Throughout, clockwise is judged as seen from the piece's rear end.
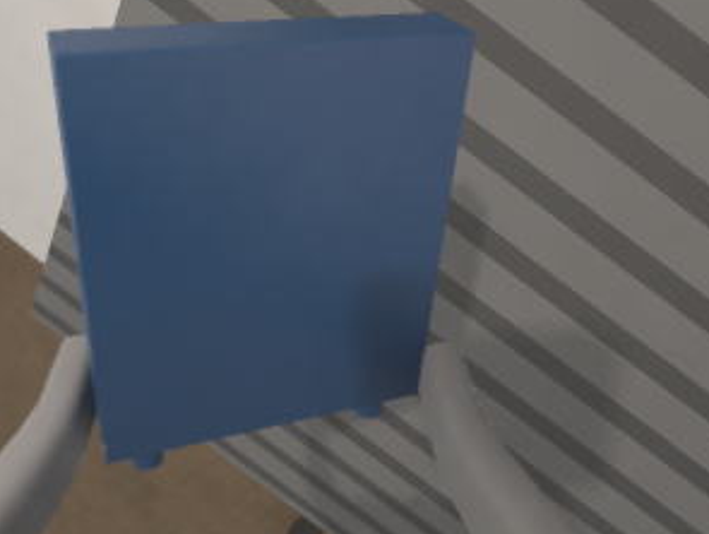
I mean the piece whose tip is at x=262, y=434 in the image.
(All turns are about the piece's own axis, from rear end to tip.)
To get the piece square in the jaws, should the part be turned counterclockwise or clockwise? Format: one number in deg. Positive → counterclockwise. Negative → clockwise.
-19
